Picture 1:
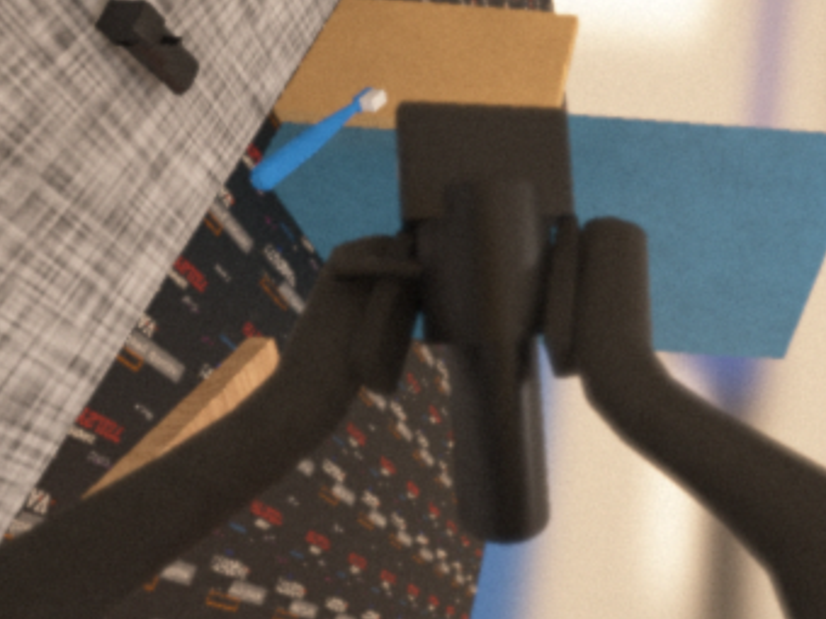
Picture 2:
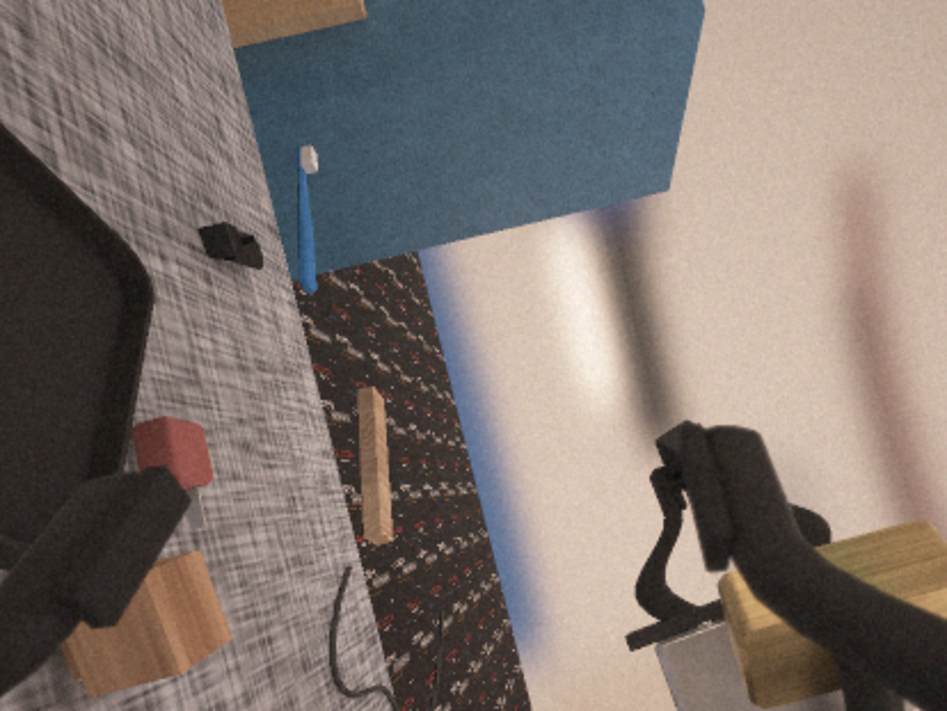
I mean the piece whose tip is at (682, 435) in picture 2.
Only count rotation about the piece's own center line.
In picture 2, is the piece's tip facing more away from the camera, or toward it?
toward

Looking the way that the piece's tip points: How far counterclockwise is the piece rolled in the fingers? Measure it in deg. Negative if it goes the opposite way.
-22

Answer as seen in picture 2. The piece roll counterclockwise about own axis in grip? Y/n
yes

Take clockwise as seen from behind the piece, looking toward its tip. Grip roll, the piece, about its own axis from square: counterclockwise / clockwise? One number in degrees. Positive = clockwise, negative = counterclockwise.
22
